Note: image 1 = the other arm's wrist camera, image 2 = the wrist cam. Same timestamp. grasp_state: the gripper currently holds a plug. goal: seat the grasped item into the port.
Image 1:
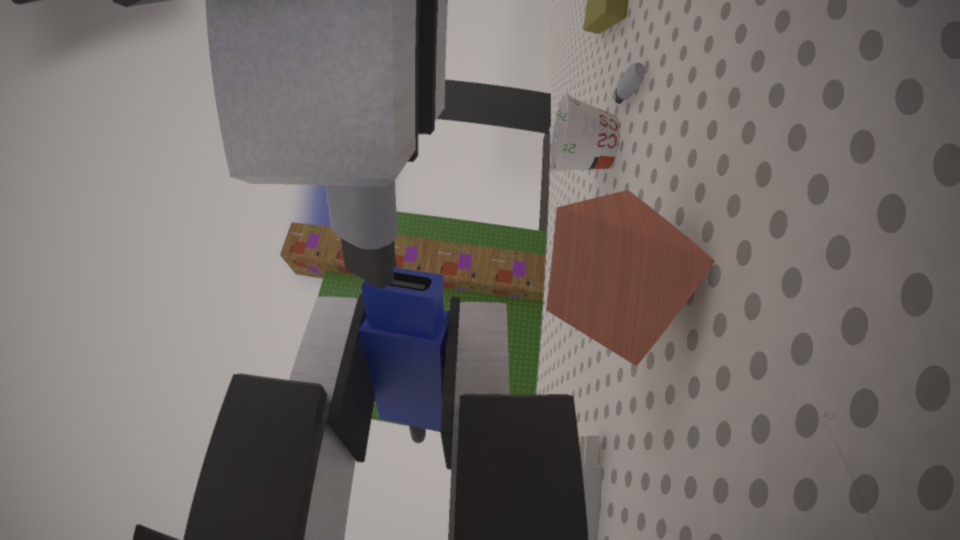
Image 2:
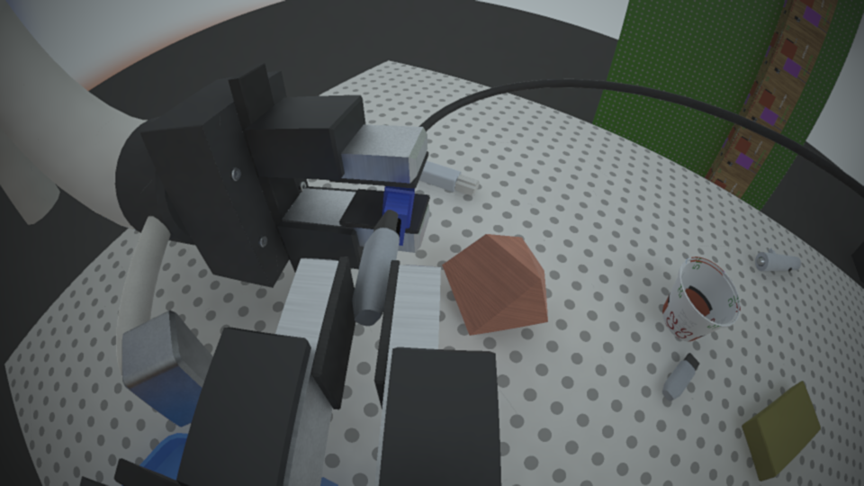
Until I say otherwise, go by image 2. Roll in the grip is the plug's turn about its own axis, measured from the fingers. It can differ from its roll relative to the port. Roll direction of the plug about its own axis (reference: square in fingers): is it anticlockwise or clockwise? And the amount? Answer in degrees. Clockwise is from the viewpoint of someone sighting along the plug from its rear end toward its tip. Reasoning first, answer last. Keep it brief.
Across its tip, its midline runs from (380, 218) to (391, 223)
Square in the fingers, that would run from (379, 220) to (392, 221)
So it's rolled about 30° clockwise
So: clockwise, 30°
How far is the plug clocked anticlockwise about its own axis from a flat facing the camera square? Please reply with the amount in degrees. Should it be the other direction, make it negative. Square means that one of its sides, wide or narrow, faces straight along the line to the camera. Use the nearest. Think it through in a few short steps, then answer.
Across its tip, its midline runs from (380, 218) to (391, 223)
Square to the camera, that would run from (379, 220) to (392, 222)
So it's rolled about 19° clockwise
So: -19
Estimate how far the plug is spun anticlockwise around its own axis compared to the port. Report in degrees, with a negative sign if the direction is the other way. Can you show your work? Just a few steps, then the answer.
Across its tip, its midline runs from (380, 218) to (391, 223)
Matched to the port, that would run from (379, 220) to (392, 222)
So it's rolled about 24° clockwise
So: -24
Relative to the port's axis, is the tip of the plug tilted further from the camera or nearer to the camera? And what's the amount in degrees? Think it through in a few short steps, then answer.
If it were straight, the plug would be seen about 43° from end-on
It's seen about 44° from end-on
Its rear end leans 44 - 43 = 1° further from the camera, so its tip points nearer to the camera
So: nearer, 1°
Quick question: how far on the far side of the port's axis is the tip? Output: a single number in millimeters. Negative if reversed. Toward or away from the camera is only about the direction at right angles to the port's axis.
-5.4
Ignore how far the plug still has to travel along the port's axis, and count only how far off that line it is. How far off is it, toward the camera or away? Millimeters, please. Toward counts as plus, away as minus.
+5.4 mm
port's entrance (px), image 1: (402, 280)
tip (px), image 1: (368, 273)
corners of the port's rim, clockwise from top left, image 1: (379, 269), (433, 278), (427, 292), (371, 282)
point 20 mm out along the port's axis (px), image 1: (396, 184)
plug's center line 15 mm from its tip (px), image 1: (360, 201)
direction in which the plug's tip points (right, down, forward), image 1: [-0.07, 0.80, 0.60]
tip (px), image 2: (386, 221)
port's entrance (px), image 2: (393, 229)
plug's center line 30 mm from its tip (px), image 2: (370, 299)
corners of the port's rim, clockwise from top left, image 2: (388, 216), (401, 218), (399, 242), (386, 240)
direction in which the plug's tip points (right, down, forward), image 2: [0.05, -0.72, 0.69]
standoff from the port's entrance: 2.5 mm
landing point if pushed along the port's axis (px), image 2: (387, 216)
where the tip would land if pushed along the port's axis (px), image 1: (370, 284)
